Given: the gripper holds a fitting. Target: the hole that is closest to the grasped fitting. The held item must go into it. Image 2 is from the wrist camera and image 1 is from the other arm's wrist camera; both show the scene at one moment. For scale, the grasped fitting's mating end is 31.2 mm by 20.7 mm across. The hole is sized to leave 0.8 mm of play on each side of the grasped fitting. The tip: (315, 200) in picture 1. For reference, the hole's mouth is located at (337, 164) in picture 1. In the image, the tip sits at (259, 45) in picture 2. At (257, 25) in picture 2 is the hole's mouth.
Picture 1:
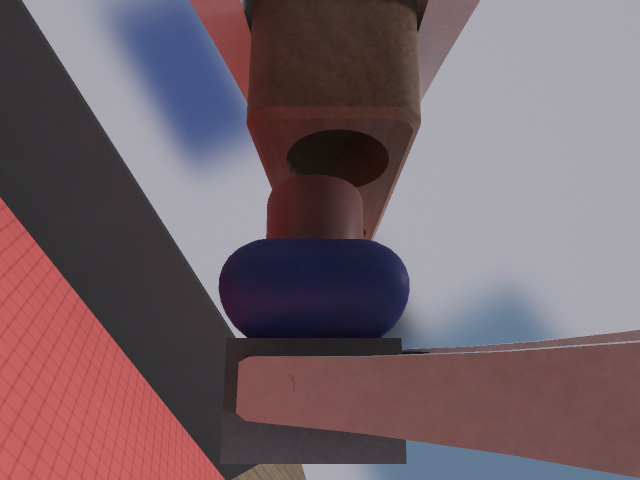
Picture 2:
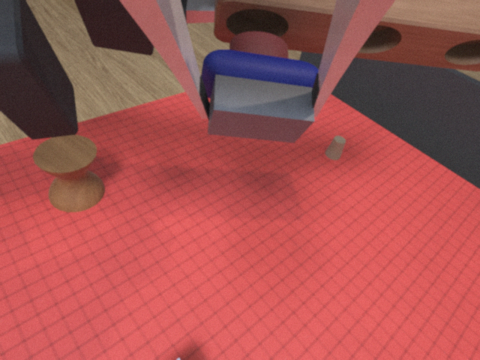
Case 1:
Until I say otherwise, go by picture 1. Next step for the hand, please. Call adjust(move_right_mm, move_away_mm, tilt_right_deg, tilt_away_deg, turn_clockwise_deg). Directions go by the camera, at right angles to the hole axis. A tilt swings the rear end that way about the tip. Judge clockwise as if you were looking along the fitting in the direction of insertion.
adjust(4.8, -1.9, -1, 1, -2)
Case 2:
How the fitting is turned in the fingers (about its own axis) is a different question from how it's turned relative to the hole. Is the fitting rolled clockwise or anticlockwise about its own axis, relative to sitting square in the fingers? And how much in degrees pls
Clockwise, 14.6°
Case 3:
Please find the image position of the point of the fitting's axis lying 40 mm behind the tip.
(314, 392)
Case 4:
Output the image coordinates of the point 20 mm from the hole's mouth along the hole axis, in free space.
(336, 253)
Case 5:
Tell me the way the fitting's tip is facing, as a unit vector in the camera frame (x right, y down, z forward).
[0.00, -0.97, 0.24]
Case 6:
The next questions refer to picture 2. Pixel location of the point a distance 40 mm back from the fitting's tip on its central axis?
(258, 114)
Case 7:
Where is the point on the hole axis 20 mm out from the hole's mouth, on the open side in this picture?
(257, 59)
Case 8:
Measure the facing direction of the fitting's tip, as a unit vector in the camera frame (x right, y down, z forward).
[0.02, -0.96, 0.28]
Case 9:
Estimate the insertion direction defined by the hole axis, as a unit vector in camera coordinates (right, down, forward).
[0.01, -0.96, 0.26]
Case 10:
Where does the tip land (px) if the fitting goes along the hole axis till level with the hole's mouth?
(258, 32)
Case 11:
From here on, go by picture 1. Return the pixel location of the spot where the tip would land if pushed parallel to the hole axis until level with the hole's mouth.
(315, 167)
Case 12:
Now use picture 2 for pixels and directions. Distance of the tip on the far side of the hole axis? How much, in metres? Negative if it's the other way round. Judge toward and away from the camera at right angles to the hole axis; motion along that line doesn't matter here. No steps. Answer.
0.005
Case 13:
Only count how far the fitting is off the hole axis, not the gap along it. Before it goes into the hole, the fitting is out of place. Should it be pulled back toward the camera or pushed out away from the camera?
Pulled back
